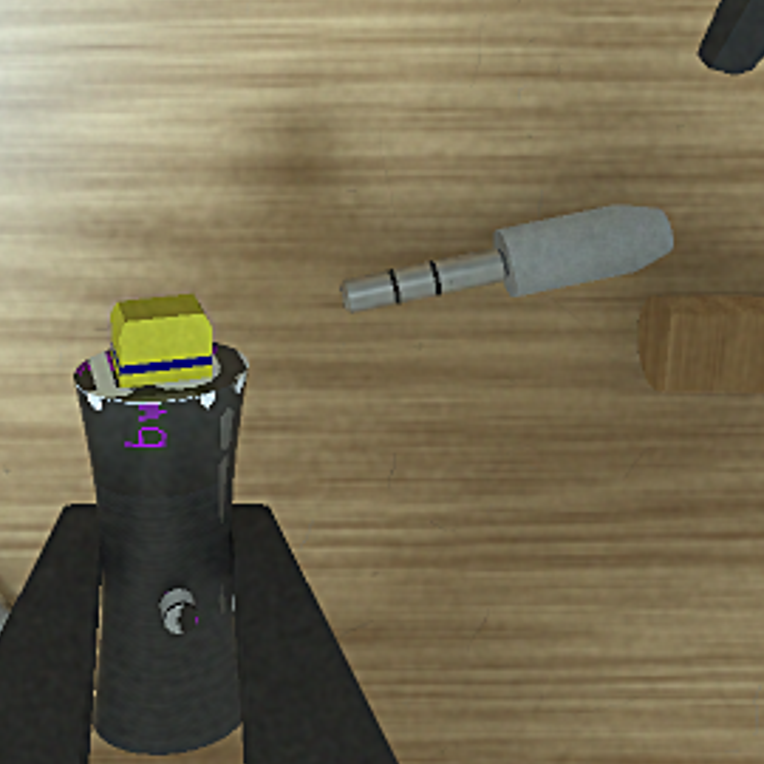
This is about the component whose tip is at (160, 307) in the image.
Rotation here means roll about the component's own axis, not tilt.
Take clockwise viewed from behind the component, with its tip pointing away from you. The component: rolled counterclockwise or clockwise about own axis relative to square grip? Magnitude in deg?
clockwise, 11 degrees
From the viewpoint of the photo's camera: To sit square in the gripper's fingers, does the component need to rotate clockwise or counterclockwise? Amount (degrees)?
clockwise, 11 degrees
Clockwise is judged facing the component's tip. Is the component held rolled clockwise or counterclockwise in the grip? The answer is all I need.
counterclockwise
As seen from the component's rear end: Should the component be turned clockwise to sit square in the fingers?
no
